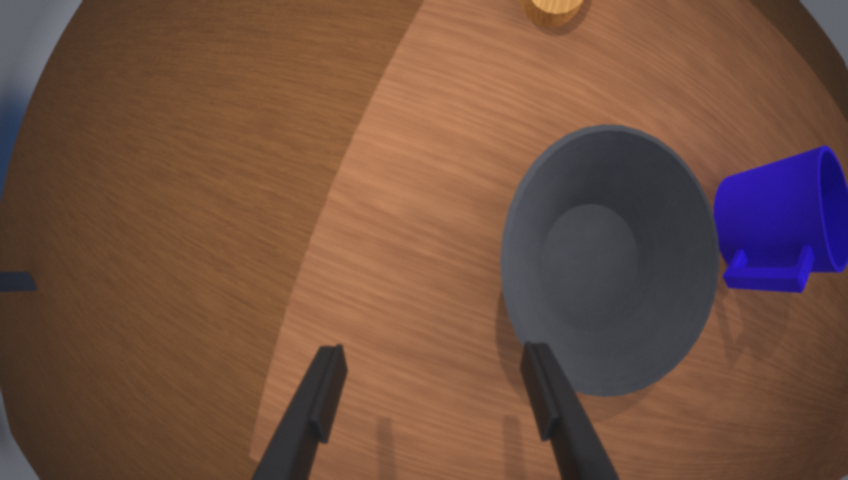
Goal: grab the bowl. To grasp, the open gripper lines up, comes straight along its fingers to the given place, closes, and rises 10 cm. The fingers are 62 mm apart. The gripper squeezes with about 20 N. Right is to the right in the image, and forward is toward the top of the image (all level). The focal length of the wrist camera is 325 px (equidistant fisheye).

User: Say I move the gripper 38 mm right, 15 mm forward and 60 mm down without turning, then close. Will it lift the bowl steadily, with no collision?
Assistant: No

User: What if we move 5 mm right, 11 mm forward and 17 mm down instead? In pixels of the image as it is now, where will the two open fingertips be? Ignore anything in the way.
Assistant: (367, 320) and (522, 317)

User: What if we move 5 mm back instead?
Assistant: (346, 369) and (521, 367)

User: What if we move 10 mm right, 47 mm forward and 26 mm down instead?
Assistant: (383, 229) and (529, 227)

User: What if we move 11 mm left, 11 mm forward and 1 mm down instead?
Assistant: (316, 326) and (492, 327)
